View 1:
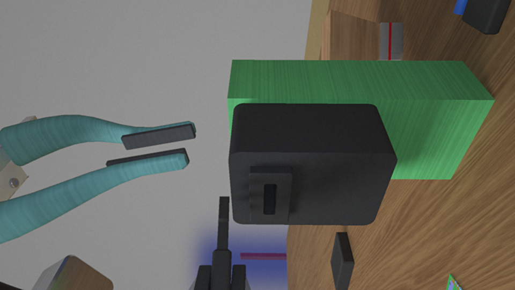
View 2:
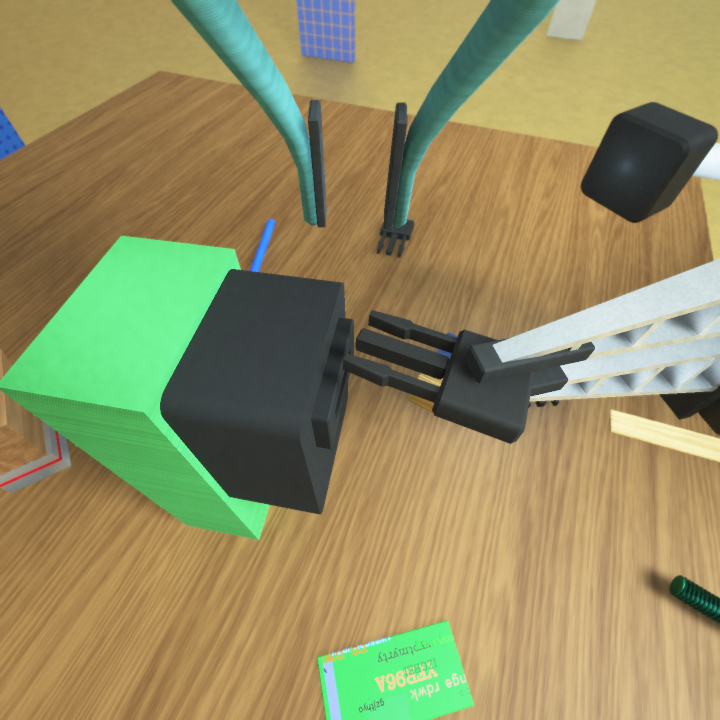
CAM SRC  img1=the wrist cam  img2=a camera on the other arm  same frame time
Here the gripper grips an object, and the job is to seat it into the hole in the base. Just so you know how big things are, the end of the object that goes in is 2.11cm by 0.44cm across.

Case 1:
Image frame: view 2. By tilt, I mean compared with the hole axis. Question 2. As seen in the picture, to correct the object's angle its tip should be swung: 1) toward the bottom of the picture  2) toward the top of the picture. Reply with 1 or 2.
1
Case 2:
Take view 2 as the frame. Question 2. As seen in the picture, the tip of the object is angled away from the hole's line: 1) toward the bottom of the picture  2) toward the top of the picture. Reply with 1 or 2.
2
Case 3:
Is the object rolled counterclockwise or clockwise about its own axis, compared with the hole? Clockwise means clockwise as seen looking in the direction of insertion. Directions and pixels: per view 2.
Clockwise
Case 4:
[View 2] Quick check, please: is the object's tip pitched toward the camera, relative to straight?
No
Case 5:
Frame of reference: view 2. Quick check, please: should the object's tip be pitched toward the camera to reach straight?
Yes
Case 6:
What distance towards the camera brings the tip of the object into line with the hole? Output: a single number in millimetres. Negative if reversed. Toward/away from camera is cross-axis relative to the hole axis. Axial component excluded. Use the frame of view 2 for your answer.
-16.2
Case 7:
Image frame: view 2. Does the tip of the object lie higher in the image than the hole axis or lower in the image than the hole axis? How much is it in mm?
Higher, 12.7 mm
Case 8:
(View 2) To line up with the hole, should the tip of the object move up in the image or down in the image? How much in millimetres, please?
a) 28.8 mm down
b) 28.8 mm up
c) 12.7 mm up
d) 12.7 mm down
d
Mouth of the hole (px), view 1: (270, 200)
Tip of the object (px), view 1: (224, 205)
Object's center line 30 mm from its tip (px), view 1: (221, 274)
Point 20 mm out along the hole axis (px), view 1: (270, 238)
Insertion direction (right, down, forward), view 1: [0.01, -0.68, 0.73]
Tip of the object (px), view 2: (358, 338)
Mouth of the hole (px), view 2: (343, 382)
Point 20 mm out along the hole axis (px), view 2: (410, 393)
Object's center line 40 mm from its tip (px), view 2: (514, 392)
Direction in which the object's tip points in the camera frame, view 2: [-0.92, -0.33, 0.21]
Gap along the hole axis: 4.2 mm
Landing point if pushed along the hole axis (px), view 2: (341, 336)
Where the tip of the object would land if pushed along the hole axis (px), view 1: (225, 198)
